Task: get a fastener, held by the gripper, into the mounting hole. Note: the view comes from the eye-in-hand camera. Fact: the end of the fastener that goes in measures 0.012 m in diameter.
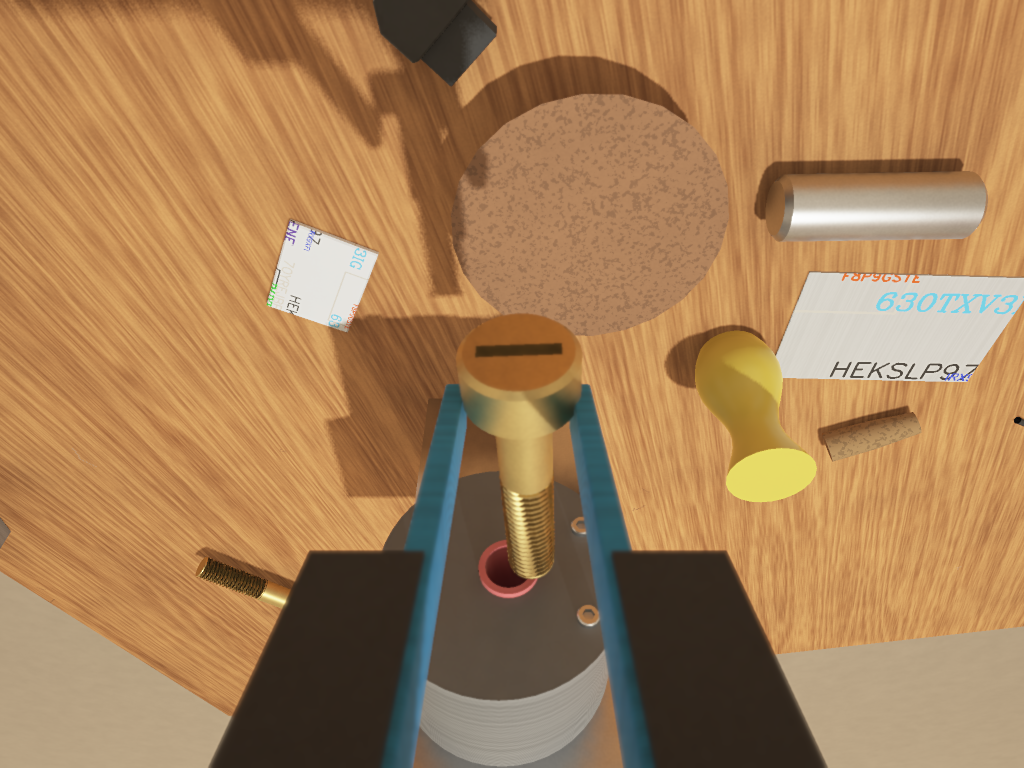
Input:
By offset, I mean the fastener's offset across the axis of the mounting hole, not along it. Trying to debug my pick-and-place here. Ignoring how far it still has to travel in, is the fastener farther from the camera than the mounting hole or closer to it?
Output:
Closer
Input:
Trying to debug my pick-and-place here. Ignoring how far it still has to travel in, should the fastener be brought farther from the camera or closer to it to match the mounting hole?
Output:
Farther
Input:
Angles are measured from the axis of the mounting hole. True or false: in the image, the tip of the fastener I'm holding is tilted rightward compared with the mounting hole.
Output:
True
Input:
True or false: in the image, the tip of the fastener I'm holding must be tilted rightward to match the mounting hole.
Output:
False
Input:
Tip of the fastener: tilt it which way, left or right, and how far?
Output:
3° to the left
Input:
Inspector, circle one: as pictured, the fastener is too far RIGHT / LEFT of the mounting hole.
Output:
Right
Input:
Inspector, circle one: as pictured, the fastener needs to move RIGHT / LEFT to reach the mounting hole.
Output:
Left
